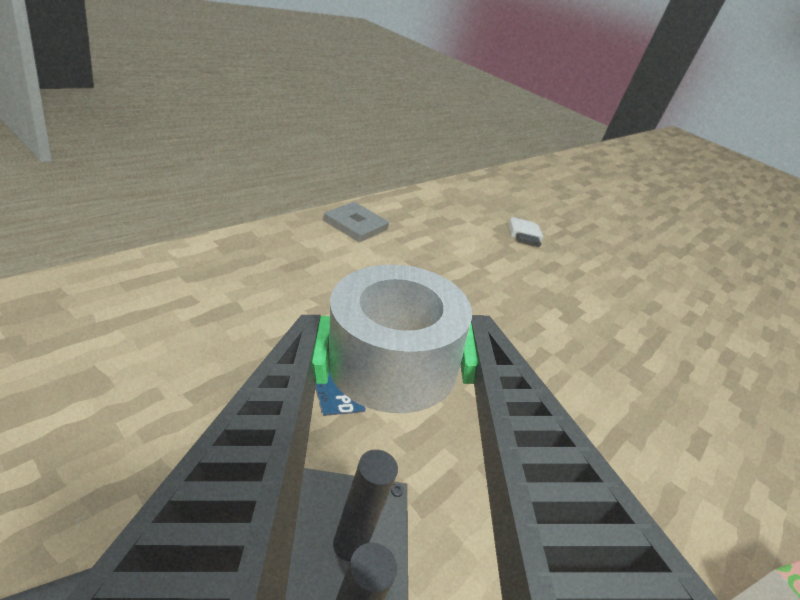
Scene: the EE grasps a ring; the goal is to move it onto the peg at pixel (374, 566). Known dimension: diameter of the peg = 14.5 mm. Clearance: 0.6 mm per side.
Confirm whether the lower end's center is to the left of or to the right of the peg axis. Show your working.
Lower end at [393, 364], peg at [374, 566]
Gap along the axis ≈ 83.0 mm
Pushed straight on, it lands at [328, 560]
Its miss has a component of 44.5 px to the left
Scale that way ≈ 3.35 px/mm
Offset = 44.5 / 3.35 = 13.3 mm
Answer: Left
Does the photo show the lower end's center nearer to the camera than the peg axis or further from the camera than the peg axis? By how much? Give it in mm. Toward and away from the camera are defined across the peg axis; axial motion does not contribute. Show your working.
Lower end at [393, 364], peg at [374, 566]
Gap along the axis ≈ 83.0 mm
Pushed straight on, it lands at [328, 560]
Its miss has a component of 13.7 px nearer to the camera
Scale that way ≈ 3.35 px/mm
Offset = 13.7 / 3.35 = 4.1 mm
Answer: Nearer, 4.1 mm
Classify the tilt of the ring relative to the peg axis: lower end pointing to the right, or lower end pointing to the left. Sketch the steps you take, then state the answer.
Lower end at [393, 364]
10 mm back along its center line: [398, 326]
If it were straight, that would be at [405, 327]
The difference has a component of 6.7 px to the left
At about 5.22 px/mm, that's 6.7 / 5.22 = 1.3 mm
Its rear end leans asin(1.3 / 10) = 7° that way, so its lower end points to the right
Answer: Right
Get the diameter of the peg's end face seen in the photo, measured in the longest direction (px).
50 px
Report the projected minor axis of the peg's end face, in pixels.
46 px
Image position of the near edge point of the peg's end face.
[365, 589]
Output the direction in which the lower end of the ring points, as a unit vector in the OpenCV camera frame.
[-0.11, 0.80, 0.59]
